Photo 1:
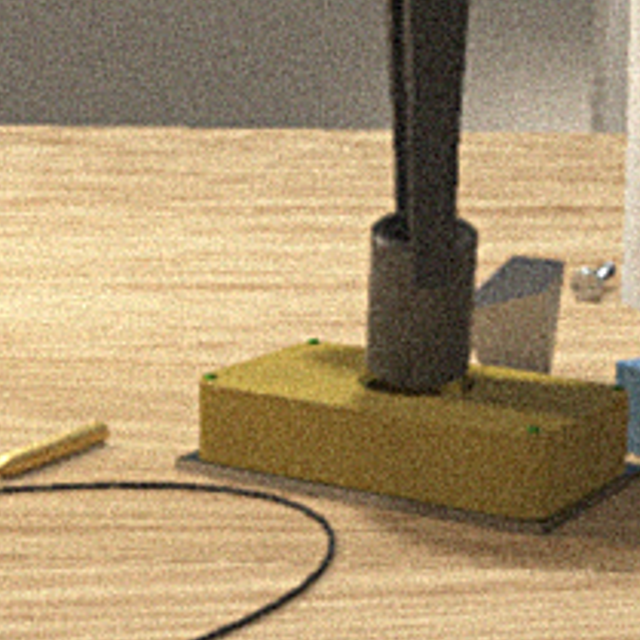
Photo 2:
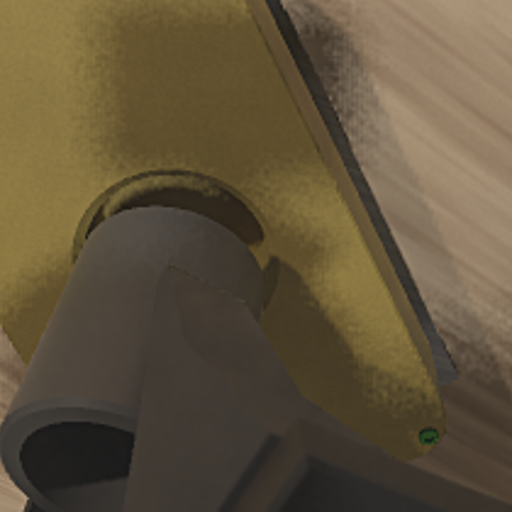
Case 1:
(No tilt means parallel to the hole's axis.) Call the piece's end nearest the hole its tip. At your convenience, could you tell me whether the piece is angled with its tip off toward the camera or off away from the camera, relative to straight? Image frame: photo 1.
Away
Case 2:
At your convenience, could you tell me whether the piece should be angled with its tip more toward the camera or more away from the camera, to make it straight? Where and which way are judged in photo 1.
Toward
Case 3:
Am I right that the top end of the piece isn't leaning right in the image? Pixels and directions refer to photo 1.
No
